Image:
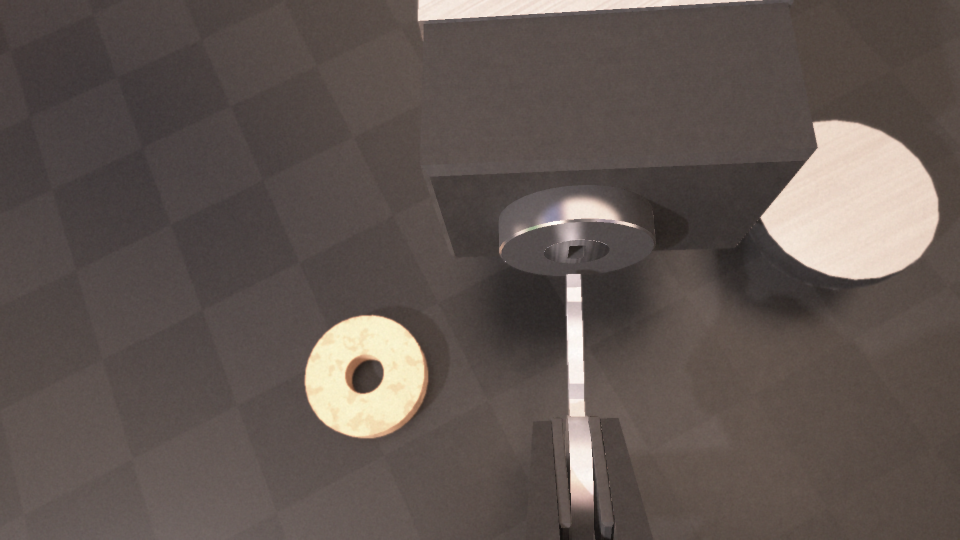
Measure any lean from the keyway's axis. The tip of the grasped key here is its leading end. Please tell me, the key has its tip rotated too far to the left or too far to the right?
Too far to the right.
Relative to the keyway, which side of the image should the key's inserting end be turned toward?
Left
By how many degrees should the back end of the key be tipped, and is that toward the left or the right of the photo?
1.9°, toward the right.
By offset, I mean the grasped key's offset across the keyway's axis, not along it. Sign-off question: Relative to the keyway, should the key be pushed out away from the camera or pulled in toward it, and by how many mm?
In toward the camera, 9 mm
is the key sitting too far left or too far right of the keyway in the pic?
too far left
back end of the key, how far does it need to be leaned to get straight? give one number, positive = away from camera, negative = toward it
-2.0°
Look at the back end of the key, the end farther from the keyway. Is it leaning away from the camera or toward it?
Away
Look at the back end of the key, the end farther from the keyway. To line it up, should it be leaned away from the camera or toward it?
Toward it
